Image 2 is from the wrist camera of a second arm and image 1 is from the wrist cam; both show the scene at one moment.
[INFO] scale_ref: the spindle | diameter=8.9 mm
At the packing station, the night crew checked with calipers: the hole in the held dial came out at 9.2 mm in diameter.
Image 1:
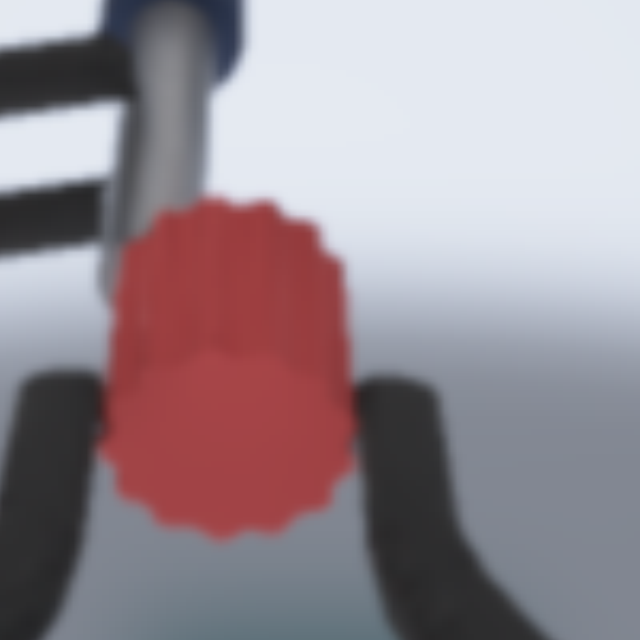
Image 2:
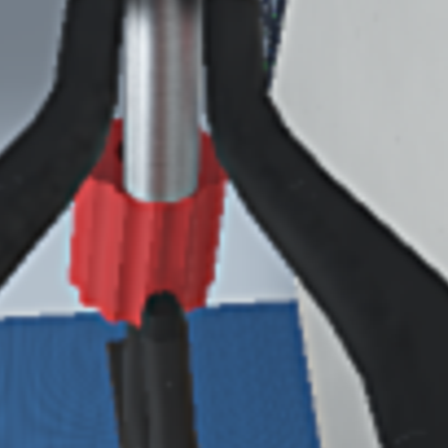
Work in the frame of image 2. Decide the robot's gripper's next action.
Swing the held dial's back end 4.4 deg to the right, pivoting on its leading end. Move the held dial 0.09 cm to the right and 0.65 cm nearer to the camera. Then slide it straight on.
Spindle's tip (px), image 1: [150, 280]
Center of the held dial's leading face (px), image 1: [231, 288]
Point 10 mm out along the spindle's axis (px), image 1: [144, 352]
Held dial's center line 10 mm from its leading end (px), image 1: [230, 368]
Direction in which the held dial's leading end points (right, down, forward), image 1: [-0.02, -0.60, 0.80]
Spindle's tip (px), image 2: [161, 179]
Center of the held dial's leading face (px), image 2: [153, 153]
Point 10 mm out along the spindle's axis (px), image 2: [160, 247]
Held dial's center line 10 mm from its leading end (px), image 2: [146, 219]
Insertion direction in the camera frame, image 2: [0.02, -0.91, -0.42]
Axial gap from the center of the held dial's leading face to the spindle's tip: 0.09 cm
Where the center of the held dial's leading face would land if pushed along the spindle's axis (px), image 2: [153, 147]
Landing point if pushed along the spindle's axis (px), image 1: [231, 282]
